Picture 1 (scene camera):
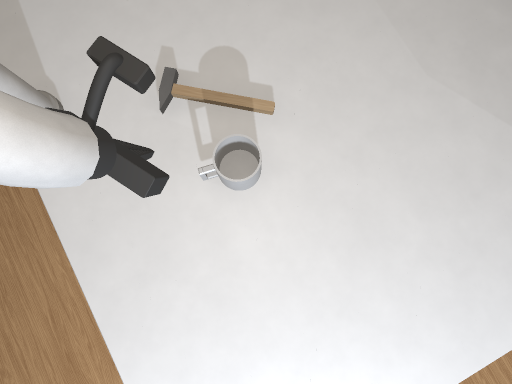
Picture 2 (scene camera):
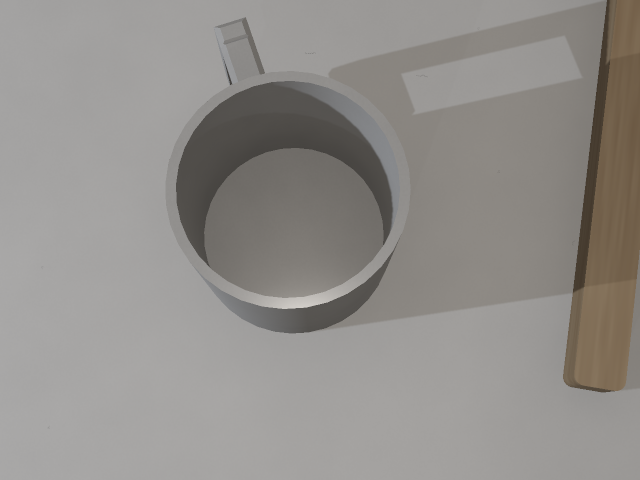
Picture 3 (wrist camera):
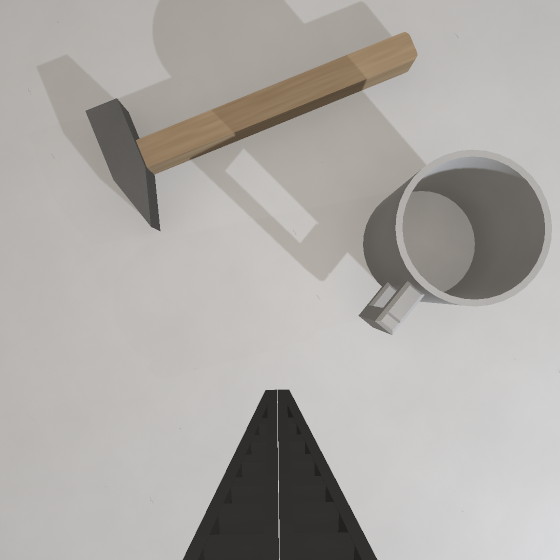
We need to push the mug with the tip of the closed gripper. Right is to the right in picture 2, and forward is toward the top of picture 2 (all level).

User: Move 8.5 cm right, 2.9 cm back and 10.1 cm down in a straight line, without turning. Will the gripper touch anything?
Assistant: No.
